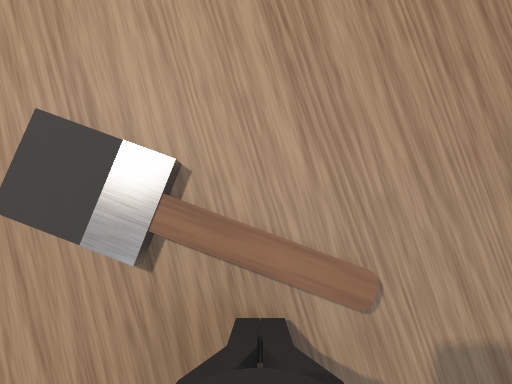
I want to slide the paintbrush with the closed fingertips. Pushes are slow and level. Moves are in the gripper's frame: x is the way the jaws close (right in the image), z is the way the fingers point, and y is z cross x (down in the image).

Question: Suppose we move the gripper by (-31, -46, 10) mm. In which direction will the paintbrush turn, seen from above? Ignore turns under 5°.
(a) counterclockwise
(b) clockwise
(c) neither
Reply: a
